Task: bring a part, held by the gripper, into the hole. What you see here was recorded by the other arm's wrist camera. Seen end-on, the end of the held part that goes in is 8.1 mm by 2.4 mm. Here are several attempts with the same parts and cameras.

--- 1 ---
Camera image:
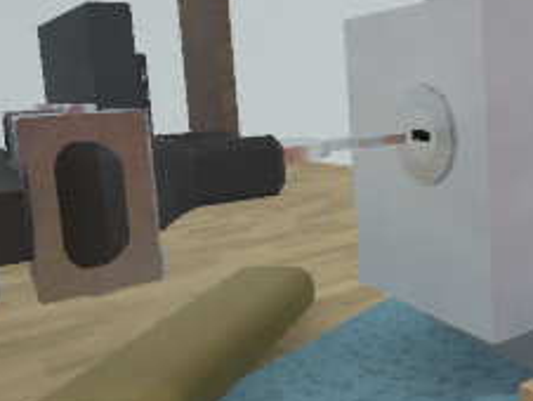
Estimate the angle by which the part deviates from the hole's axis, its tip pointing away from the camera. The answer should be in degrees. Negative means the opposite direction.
0
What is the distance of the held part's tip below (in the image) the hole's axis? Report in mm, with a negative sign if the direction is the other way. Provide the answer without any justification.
0.0
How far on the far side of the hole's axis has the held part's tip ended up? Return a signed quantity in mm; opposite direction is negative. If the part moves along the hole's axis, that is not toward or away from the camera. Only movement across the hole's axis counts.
0.0
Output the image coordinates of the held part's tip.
(402, 137)

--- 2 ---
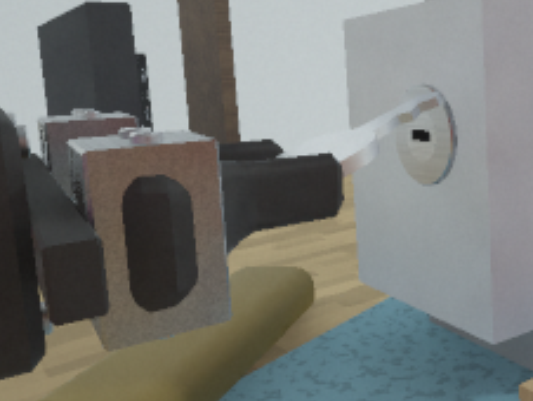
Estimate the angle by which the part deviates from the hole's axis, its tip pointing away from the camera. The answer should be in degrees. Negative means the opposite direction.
2
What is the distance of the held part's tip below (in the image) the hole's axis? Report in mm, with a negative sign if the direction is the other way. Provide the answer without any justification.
-9.7
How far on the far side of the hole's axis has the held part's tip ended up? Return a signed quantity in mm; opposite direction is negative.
-12.7
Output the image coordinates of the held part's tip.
(437, 96)
